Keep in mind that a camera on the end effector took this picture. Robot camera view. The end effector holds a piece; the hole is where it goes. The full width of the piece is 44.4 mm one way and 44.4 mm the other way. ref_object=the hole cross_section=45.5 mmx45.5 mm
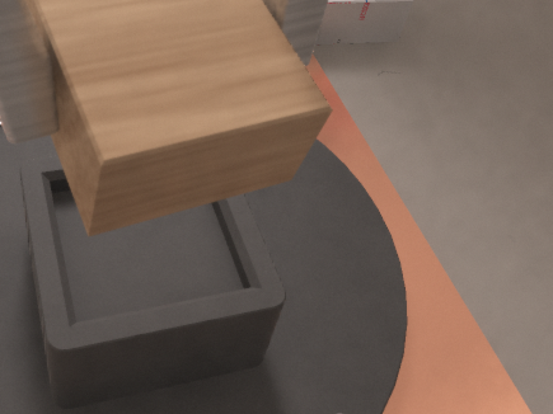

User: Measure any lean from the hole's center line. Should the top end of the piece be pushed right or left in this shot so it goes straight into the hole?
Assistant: Left.

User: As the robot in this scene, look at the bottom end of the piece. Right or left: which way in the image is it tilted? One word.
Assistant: left

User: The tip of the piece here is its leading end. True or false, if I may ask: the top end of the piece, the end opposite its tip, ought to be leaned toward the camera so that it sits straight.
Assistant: False

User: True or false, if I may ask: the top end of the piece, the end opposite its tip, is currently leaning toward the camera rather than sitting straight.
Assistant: True

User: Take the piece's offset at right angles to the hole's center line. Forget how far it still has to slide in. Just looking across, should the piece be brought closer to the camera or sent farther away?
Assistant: farther away

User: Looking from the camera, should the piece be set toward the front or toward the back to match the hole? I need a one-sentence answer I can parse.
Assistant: It should be set toward the back.

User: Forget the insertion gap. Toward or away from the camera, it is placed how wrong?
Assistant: Too much toward the camera

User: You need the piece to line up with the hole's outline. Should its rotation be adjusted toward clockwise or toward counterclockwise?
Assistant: It should be adjusted toward clockwise.

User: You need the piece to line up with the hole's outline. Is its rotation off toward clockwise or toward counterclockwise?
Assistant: It's off toward counterclockwise.

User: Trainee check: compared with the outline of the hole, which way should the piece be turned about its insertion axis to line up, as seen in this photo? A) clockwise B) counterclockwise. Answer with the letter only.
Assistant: A
